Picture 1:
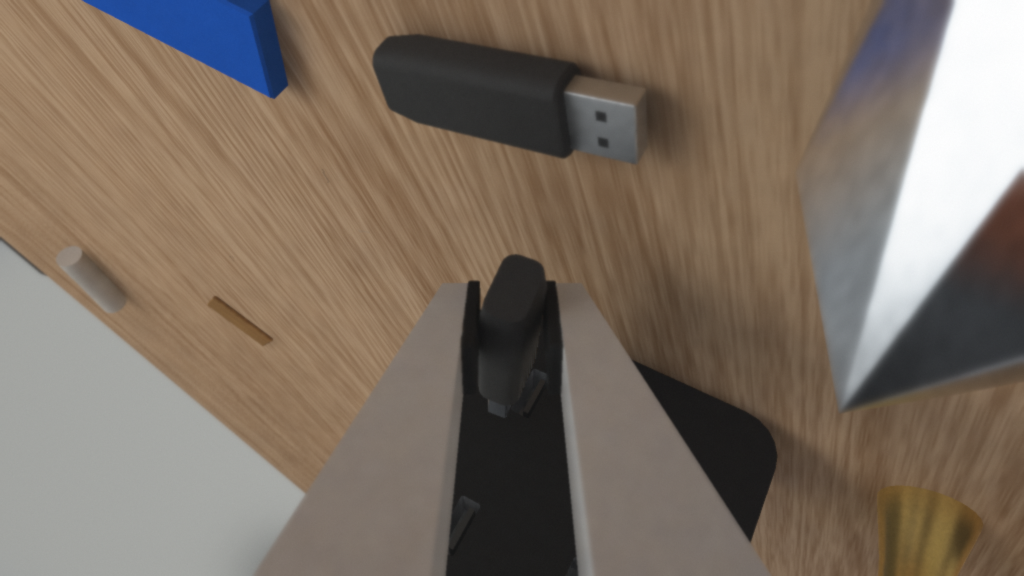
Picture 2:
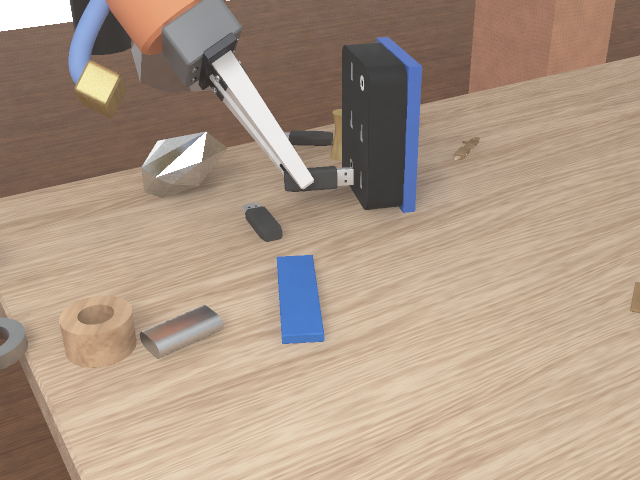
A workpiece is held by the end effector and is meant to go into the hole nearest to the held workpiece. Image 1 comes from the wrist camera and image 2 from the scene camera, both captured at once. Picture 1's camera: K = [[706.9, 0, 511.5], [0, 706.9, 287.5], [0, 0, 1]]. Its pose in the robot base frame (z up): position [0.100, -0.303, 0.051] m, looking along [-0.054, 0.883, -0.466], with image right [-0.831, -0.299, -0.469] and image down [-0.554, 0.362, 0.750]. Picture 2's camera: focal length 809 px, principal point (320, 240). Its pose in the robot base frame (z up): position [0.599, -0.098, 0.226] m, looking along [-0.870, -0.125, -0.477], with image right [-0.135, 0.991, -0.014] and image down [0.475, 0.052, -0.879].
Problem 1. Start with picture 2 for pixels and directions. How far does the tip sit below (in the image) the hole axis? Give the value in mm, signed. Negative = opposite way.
-3.3
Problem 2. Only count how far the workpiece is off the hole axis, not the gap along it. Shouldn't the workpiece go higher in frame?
No
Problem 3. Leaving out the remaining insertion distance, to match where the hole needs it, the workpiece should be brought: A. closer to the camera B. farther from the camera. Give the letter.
B
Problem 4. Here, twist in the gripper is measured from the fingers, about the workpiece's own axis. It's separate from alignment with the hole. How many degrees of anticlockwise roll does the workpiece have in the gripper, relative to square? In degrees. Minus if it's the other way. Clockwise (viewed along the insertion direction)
-21
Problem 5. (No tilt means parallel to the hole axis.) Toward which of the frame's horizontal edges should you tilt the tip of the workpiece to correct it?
Toward the top edge
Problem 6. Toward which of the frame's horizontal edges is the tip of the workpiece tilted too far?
Toward the bottom edge
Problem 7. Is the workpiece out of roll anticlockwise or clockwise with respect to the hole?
anticlockwise
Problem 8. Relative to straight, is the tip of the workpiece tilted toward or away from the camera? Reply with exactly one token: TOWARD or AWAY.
TOWARD
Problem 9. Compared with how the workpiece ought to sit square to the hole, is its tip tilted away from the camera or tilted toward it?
Toward it
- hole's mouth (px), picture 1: (531, 392)
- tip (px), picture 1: (506, 392)
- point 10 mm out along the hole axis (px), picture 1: (532, 375)
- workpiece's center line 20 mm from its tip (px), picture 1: (509, 356)
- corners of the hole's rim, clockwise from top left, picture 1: (533, 368), (551, 376), (528, 418), (510, 409)
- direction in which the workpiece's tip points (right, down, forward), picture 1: [-0.04, 0.51, 0.86]
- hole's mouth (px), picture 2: (361, 179)
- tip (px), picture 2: (353, 176)
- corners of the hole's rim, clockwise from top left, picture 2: (360, 170), (362, 173), (361, 189), (360, 186)
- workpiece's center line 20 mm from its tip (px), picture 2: (325, 178)
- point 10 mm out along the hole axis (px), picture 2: (347, 181)
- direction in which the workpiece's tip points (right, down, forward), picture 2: [0.99, -0.09, 0.14]
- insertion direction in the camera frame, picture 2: [0.98, -0.11, 0.18]
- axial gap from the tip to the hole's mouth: 7.0 mm
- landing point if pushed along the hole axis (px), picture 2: (362, 175)
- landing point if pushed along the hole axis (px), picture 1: (506, 404)
